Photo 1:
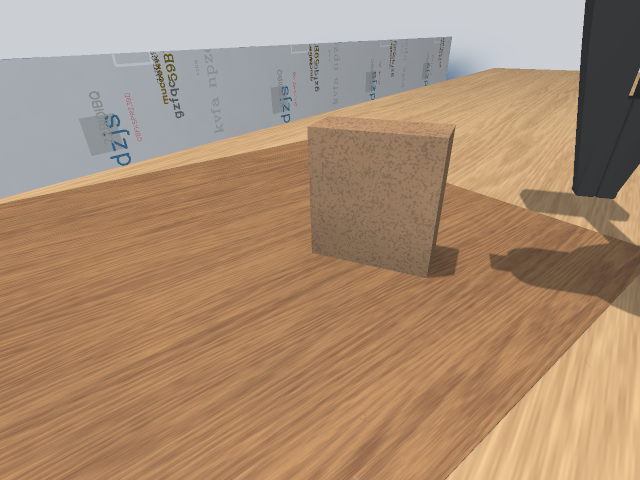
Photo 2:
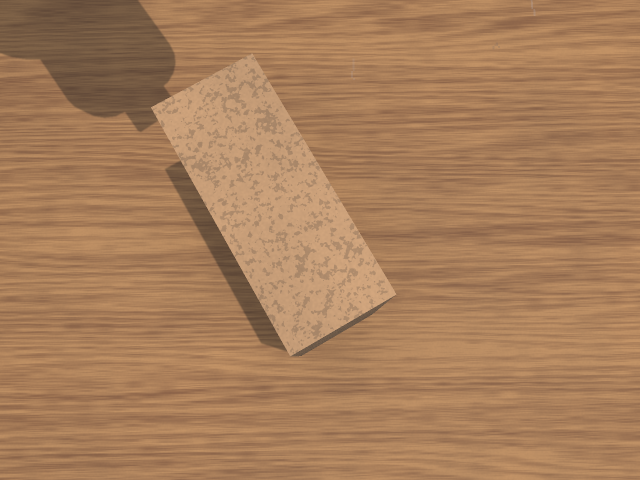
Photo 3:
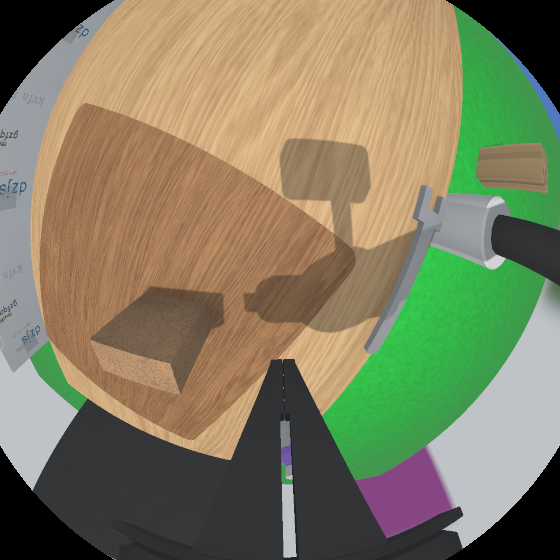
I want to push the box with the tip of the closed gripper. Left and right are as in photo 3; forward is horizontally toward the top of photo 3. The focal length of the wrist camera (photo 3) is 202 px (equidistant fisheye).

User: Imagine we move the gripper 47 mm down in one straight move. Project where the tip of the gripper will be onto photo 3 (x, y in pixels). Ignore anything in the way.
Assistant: [281, 326]

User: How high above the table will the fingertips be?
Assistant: 9 mm

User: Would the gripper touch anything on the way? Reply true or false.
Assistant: false

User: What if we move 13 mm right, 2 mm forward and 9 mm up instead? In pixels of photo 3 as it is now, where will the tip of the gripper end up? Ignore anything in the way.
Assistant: [304, 370]

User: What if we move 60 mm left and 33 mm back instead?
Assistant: [207, 388]

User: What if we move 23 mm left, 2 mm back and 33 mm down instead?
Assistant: [254, 337]

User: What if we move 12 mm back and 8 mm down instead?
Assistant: [282, 368]

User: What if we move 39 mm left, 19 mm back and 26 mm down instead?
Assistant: [235, 358]

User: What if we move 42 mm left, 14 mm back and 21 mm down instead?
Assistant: [229, 356]

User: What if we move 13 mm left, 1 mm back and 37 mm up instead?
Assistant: [260, 409]
